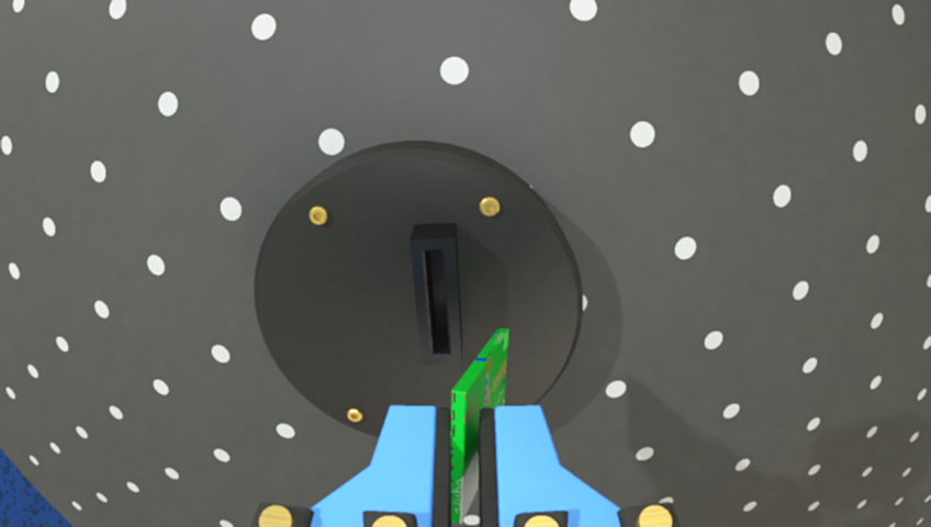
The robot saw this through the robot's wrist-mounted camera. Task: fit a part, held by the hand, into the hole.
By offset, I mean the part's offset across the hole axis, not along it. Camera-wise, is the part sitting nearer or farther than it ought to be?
farther

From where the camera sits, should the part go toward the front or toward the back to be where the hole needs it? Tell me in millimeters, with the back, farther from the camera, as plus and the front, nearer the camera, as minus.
-11.6 mm

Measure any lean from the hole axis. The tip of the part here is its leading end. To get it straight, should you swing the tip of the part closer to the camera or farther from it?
closer

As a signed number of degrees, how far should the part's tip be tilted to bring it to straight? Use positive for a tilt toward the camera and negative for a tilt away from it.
+14°

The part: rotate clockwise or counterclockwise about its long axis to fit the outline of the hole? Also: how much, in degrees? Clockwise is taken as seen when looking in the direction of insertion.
3° counterclockwise

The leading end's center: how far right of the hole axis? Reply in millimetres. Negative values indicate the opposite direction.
13.3

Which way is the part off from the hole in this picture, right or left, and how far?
Right, 13.3 mm

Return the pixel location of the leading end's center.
[500, 383]

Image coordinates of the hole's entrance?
[437, 306]

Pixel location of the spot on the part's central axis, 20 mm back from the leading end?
[476, 427]

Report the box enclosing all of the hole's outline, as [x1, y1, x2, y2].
[424, 251, 449, 355]

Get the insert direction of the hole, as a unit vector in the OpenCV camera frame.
[0.00, -0.38, 0.92]

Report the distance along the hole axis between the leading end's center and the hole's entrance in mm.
12.8 mm

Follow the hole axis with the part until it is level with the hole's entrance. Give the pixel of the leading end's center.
[497, 350]

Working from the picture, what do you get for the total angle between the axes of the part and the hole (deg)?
20
